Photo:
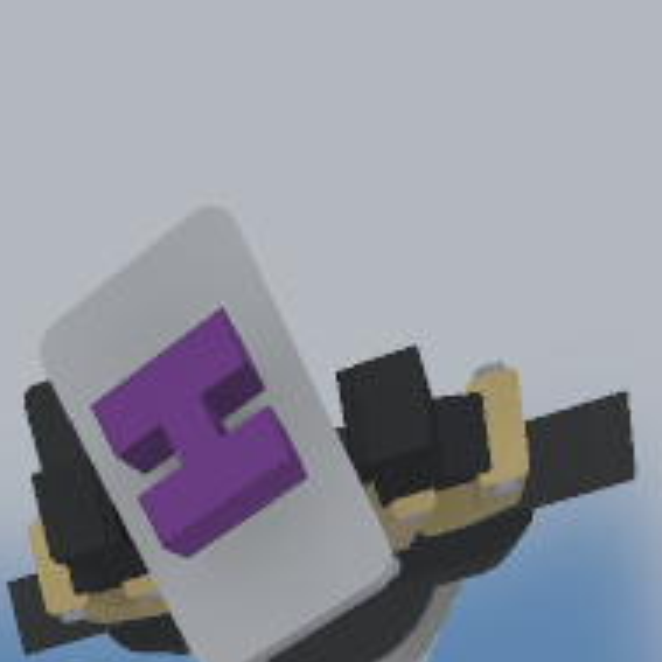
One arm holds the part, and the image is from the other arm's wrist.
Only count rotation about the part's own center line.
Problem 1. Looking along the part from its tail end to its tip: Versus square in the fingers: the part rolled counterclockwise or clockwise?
Clockwise
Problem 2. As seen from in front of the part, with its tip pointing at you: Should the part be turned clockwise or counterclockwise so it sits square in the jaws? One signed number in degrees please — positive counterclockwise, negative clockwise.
-16
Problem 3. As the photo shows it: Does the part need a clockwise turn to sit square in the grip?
Yes
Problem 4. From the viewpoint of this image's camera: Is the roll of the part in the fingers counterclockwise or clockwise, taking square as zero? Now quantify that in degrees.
16 deg counterclockwise
